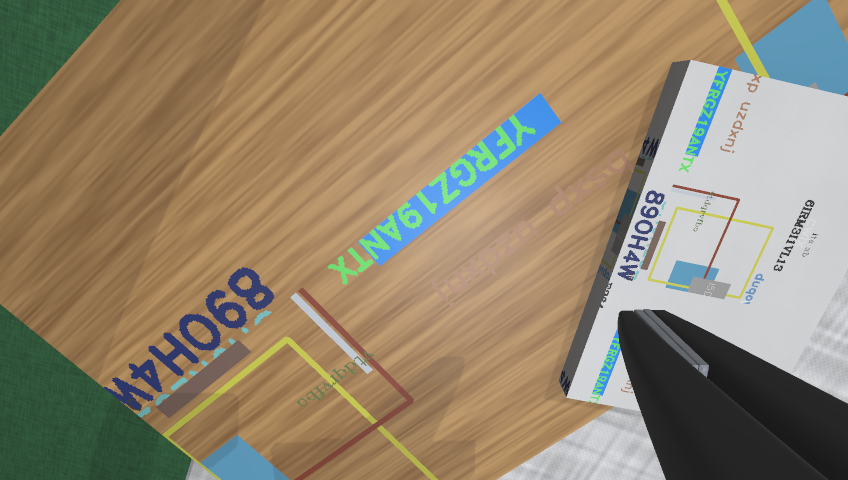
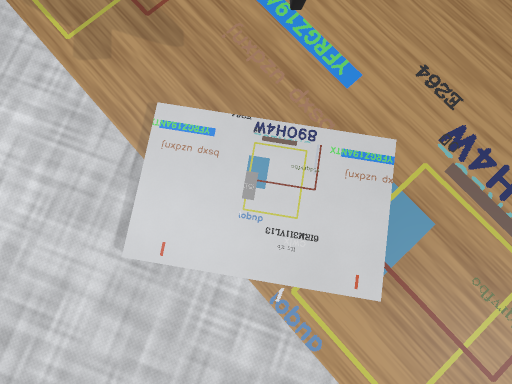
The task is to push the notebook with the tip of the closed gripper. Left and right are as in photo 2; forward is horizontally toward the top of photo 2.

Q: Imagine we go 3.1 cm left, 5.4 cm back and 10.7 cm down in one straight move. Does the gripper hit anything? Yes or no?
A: Yes
